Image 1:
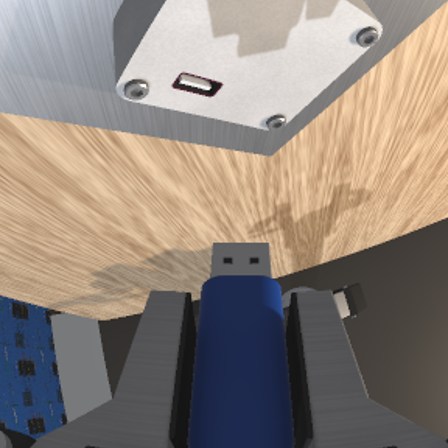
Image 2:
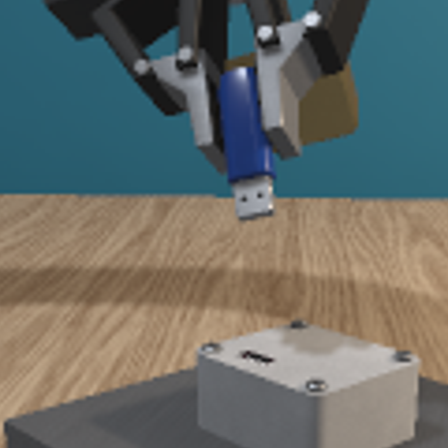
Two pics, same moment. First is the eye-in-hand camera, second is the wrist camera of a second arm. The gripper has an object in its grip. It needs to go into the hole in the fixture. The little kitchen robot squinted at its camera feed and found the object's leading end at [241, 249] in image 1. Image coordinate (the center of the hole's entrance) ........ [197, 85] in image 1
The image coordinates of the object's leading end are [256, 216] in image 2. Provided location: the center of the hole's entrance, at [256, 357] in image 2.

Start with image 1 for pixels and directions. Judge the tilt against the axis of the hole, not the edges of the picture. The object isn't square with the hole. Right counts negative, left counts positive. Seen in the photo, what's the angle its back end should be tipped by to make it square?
-10°
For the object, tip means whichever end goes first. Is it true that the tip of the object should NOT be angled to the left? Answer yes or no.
no
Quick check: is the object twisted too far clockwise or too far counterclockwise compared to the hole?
counterclockwise
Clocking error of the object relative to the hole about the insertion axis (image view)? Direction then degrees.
CCW 32 deg
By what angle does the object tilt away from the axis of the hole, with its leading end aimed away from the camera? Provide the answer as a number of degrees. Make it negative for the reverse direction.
32
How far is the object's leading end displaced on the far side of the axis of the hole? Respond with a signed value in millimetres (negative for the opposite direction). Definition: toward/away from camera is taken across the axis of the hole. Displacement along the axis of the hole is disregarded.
0.2
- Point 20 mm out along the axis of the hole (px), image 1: [212, 144]
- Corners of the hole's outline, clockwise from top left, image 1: [182, 73], [221, 84], [211, 95], [173, 86]
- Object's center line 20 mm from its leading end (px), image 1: [241, 324]
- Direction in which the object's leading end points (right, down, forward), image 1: [0.00, -0.50, 0.86]
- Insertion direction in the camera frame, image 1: [-0.25, -0.84, 0.48]
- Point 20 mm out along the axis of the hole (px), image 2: [256, 299]
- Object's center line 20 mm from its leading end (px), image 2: [249, 158]
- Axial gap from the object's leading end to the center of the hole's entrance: 47.3 mm
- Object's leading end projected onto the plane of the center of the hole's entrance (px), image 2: [256, 357]
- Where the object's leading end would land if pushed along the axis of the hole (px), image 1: [198, 85]
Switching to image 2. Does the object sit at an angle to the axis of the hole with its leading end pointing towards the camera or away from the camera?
Towards
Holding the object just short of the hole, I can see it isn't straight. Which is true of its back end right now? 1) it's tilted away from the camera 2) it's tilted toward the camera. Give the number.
1
